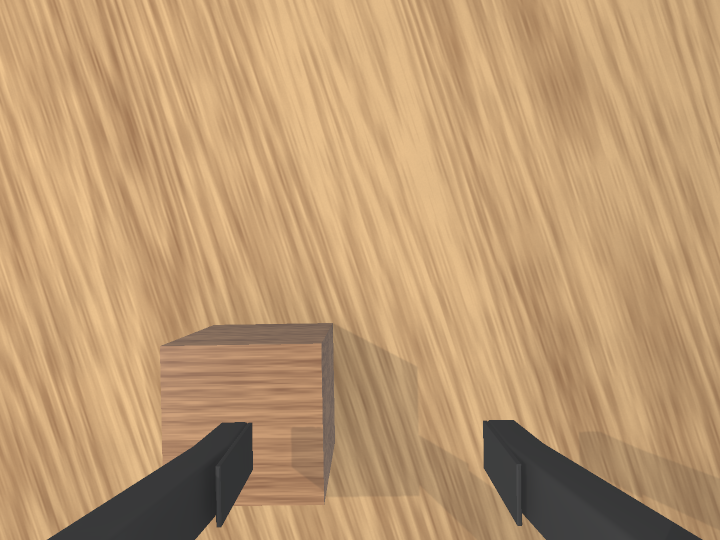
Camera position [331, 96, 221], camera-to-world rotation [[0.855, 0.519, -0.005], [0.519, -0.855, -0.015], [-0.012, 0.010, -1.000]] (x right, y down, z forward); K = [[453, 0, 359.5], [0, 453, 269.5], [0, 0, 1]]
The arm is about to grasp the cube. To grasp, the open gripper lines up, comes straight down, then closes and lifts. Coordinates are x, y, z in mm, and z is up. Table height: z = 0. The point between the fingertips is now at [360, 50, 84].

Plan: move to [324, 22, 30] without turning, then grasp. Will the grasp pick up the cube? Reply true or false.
true

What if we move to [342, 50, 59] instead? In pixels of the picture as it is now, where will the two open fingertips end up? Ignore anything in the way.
[227, 392] and [422, 390]

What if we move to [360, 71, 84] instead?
[288, 387] and [519, 385]

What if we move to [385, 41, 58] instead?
[317, 475] and [512, 474]

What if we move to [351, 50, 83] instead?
[229, 430] and [458, 428]

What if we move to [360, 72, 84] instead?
[290, 383] and [521, 381]

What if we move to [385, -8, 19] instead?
[270, 526] and [426, 525]

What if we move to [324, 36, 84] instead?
[129, 425] and [358, 422]

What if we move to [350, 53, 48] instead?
[258, 388] and [440, 386]
